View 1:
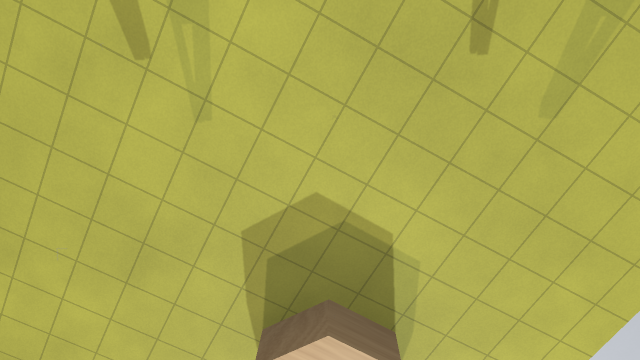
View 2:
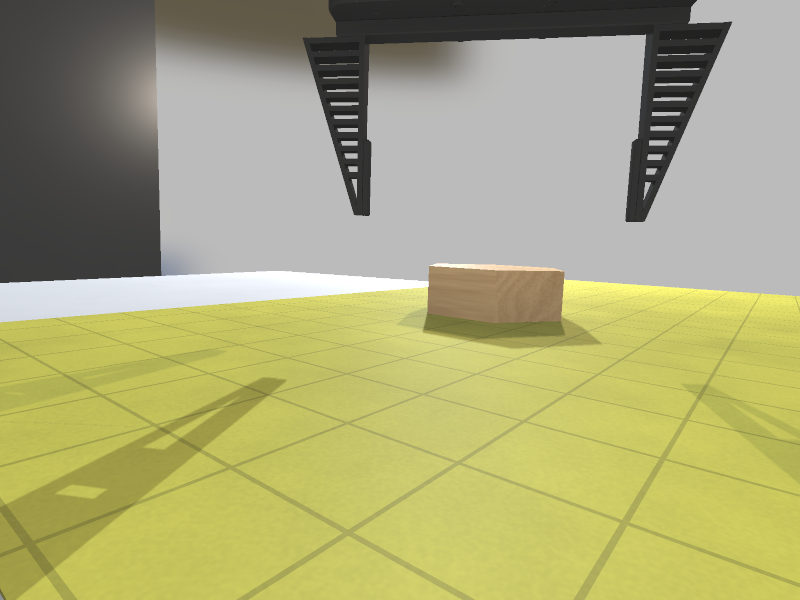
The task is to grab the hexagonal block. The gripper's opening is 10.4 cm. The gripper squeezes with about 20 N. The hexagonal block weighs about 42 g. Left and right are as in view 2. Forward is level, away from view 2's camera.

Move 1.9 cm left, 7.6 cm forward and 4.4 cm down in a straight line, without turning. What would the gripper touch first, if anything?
The hexagonal block
